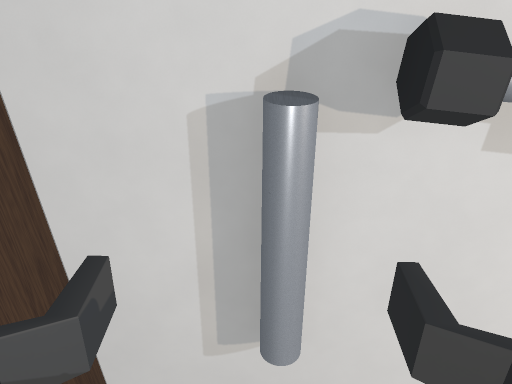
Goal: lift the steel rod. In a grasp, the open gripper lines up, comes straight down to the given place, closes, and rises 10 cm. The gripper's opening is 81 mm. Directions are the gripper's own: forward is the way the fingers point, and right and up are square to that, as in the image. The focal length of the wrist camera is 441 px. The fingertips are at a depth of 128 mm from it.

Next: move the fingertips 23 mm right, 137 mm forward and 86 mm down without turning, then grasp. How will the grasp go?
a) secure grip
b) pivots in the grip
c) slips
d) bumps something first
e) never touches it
c

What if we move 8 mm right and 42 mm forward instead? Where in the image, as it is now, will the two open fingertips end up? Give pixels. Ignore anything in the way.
[167, 210] and [383, 215]

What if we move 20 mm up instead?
[103, 222] and [404, 228]

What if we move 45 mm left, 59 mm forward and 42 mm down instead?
[65, 269] and [244, 272]

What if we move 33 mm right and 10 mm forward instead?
[227, 262] and [487, 267]
